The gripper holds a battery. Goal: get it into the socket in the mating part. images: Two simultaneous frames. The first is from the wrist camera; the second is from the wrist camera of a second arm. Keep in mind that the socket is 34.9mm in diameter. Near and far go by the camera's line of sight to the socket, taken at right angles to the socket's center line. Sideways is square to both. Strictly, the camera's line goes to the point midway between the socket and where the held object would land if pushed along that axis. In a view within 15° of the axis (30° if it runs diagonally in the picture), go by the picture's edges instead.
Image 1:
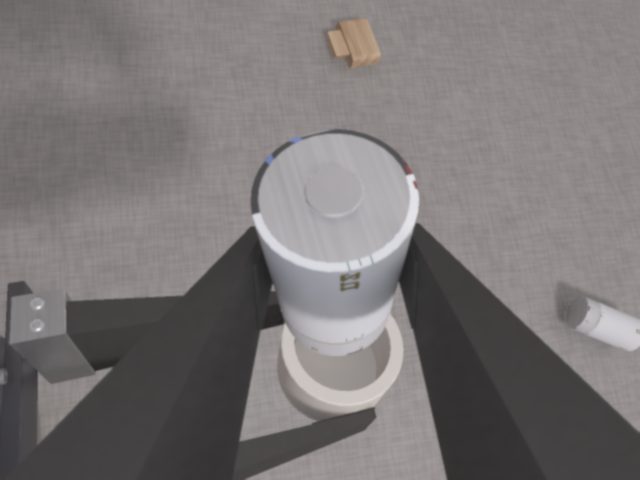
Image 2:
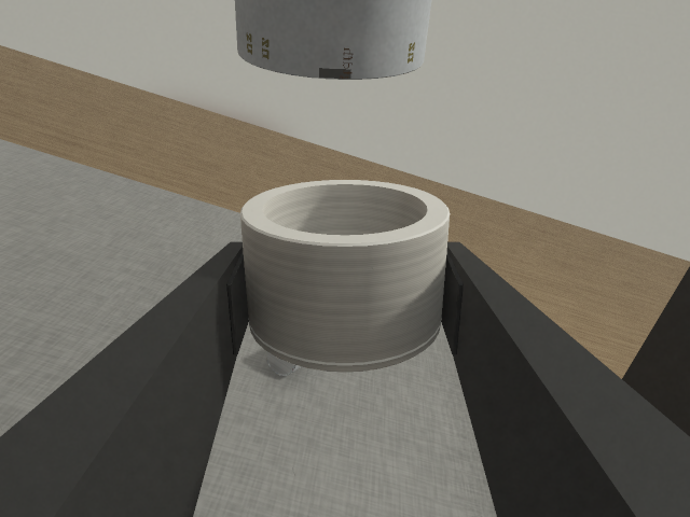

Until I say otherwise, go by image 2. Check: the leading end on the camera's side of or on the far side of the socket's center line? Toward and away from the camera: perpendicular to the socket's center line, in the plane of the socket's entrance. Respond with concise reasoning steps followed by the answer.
Image 2: leading end at (331, 55), socket at (344, 206)
Image 1: leading end at (335, 302), socket at (342, 342)
Let g be the gap along the axis, d the offset away from image 2's camera, and s the offset to the right in image 2
s ≈ -2.5 mm
In image 2 it looks 26.9 mm out along the axis: 0.95 g + 0.3 d = 26.9
In image 1 it looks -6.8 mm across the axis (right is positive): 0.77 d + 0.64 s = -6.8
Solving: g = 30.4 mm, d = -6.8 mm
=> Camera's side

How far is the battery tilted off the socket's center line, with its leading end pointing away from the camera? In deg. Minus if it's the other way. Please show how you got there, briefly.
If it were straight, the battery would be seen about 87° from end-on
It's seen about 77° from end-on
Its tail end leans 87 - 77 = 10° towards the camera, so its leading end points away from the camera
=> +10

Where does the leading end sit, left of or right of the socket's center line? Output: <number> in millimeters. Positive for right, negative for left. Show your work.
Leading end at (331, 55), socket at (344, 206)
Gap along the axis ≈ 30.4 mm
Pushed straight in, it lands at (332, 216)
Its miss has a component of 12.1 px left
Scale that way ≈ 4.82 px/mm
Offset = 12.1 / 4.82 = 2.5 mm
=> -2.5
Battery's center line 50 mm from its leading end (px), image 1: (334, 221)
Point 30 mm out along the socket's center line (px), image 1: (358, 305)
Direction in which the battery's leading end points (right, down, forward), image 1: [0.03, 0.46, 0.89]
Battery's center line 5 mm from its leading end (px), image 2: (332, 25)
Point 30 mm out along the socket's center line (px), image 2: (344, 56)
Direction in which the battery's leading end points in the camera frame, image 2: [-0.05, 0.83, 0.55]
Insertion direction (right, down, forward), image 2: [0.00, 0.92, 0.39]
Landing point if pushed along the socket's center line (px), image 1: (322, 339)

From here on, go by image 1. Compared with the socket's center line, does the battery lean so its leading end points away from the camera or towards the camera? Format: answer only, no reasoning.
Away

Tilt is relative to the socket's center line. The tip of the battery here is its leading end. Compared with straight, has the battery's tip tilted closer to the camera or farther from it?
Farther from the camera.

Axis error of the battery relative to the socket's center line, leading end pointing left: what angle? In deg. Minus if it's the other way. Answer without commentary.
-6
